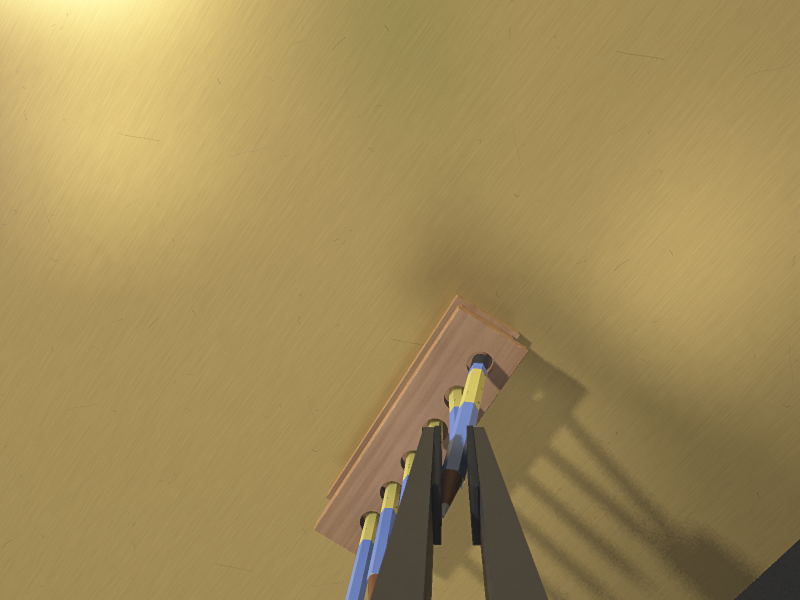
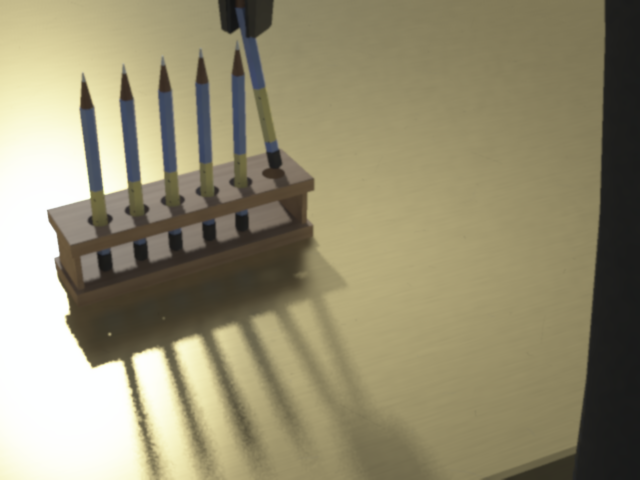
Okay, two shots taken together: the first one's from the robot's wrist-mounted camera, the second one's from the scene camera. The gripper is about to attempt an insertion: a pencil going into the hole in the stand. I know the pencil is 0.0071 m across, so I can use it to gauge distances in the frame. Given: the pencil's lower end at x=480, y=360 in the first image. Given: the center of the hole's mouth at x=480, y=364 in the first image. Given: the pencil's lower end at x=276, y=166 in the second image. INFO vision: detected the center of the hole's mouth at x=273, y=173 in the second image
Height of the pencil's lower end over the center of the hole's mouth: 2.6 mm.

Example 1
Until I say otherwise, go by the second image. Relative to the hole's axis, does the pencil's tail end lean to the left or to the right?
Left

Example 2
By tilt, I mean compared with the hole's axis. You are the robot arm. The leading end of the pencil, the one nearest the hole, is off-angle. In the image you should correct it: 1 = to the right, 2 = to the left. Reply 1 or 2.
2

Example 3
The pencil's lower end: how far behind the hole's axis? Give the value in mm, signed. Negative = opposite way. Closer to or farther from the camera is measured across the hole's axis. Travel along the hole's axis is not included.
2

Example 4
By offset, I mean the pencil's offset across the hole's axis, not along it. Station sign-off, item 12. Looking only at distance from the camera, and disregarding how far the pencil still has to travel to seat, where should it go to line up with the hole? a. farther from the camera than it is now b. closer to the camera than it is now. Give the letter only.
b
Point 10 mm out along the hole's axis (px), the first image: x=481, y=371
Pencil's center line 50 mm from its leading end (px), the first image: x=467, y=415
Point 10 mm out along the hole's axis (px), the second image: x=273, y=156
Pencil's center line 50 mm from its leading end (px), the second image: x=257, y=78
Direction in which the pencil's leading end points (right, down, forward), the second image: [0.16, 0.81, 0.56]
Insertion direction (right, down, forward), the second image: [-0.02, 0.83, 0.56]
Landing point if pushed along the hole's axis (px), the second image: x=276, y=170
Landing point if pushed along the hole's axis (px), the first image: x=480, y=358

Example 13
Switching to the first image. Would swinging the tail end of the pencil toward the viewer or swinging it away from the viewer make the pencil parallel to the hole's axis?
Toward

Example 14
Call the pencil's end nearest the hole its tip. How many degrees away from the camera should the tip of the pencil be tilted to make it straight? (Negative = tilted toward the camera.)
3.6°

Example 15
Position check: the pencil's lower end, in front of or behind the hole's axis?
In front

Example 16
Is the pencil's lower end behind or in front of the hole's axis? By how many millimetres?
In front, 3 mm
